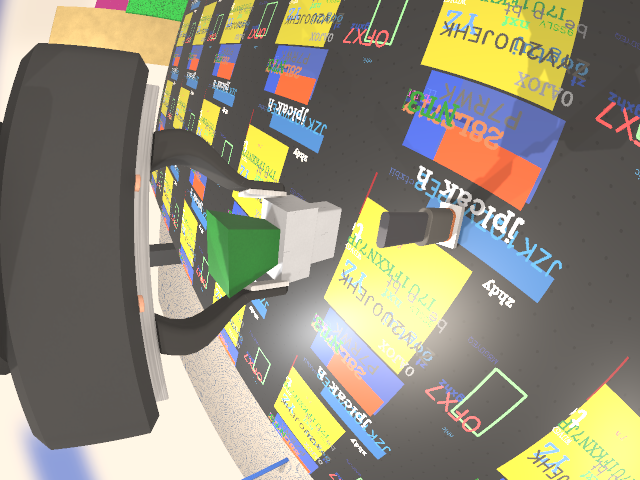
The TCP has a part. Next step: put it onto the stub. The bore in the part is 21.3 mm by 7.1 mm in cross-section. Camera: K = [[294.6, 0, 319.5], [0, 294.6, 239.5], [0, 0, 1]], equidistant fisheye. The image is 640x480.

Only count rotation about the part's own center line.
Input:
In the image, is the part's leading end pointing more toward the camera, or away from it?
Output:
Away
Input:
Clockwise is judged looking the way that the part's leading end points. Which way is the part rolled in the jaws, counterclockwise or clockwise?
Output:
Clockwise
